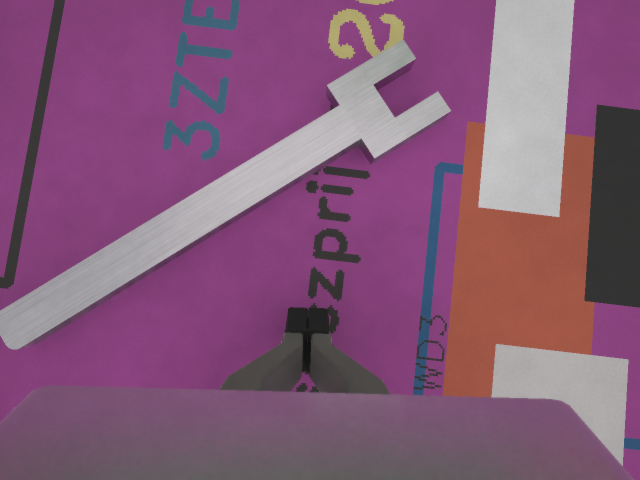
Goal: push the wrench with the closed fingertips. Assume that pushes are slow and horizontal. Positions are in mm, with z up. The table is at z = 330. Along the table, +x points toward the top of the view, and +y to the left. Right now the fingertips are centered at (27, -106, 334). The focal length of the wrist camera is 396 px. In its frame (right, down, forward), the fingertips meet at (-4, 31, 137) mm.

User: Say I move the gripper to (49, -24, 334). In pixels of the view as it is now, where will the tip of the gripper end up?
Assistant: (71, 266)

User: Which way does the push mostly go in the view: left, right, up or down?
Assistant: left

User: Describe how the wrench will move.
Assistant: It slides, and turns clockwise by about 15° (seen from above).

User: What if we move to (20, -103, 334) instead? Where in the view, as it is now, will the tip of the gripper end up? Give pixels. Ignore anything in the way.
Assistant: (299, 348)

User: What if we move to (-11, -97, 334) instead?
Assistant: (281, 441)
